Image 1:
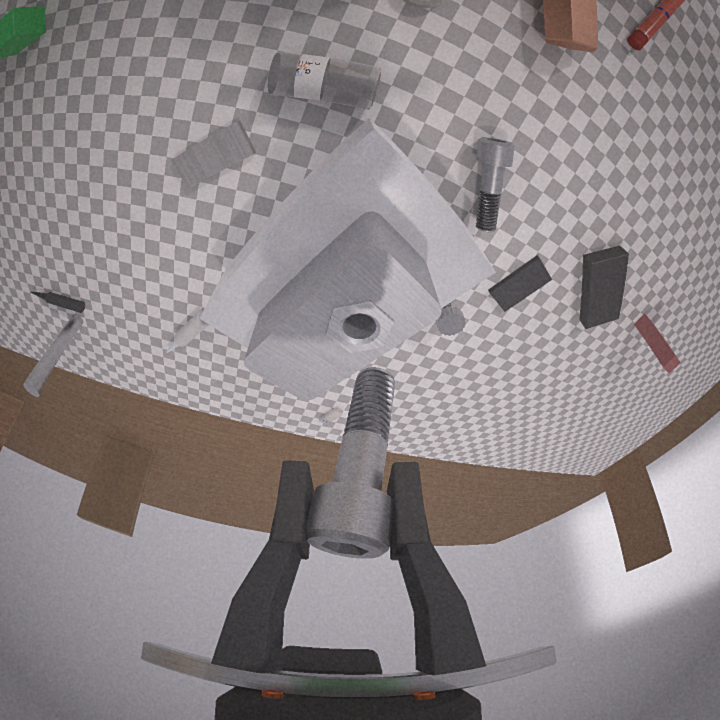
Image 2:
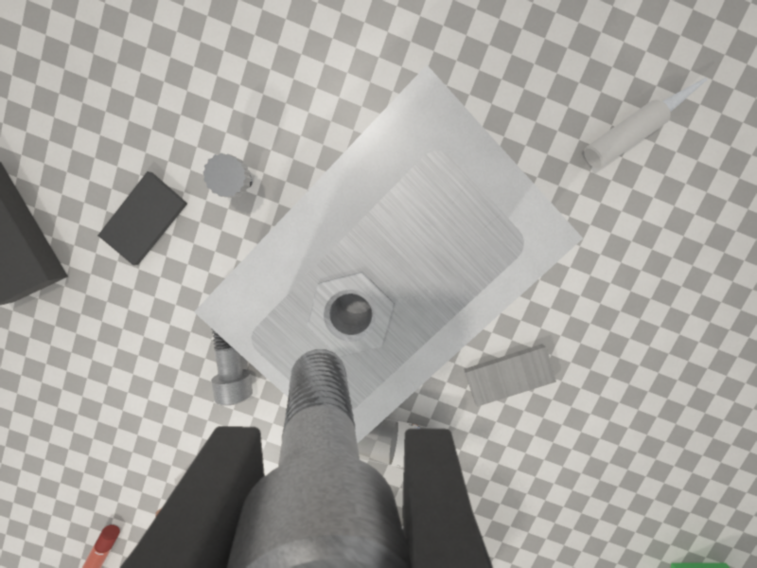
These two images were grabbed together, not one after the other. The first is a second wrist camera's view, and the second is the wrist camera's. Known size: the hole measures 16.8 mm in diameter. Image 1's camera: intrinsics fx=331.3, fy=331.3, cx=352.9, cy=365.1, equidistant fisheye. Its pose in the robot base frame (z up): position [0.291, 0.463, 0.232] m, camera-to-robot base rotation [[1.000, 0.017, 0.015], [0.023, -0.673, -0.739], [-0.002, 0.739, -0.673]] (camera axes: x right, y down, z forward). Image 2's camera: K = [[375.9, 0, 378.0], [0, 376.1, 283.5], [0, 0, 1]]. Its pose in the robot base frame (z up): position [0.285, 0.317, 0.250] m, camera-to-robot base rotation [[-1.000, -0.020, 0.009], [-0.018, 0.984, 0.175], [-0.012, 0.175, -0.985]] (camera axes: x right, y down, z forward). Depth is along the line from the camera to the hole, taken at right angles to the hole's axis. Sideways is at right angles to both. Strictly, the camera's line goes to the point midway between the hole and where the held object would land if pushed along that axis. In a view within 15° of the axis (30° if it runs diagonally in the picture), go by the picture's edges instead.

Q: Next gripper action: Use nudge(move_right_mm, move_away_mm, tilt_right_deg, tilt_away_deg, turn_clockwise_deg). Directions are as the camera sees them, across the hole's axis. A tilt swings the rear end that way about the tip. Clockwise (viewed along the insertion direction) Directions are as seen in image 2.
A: nudge(3.1, -8.7, -10, 0, 0)
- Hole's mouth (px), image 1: (359, 329)
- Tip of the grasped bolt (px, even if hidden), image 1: (375, 380)
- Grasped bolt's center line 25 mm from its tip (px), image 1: (366, 431)
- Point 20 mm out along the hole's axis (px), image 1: (359, 359)
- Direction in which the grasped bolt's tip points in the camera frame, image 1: [0.17, -0.69, 0.71]
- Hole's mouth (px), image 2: (350, 315)
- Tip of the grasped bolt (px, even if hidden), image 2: (318, 373)
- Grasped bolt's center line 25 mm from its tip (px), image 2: (319, 424)
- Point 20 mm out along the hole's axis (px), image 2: (345, 331)
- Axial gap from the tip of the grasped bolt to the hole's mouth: 38.3 mm
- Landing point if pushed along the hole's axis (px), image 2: (335, 333)
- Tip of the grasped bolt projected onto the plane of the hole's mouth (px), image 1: (372, 318)

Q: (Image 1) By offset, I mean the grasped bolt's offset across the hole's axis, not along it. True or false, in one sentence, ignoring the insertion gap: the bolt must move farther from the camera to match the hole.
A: True, it must move farther from the camera.

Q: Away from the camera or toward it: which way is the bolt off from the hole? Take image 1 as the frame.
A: toward
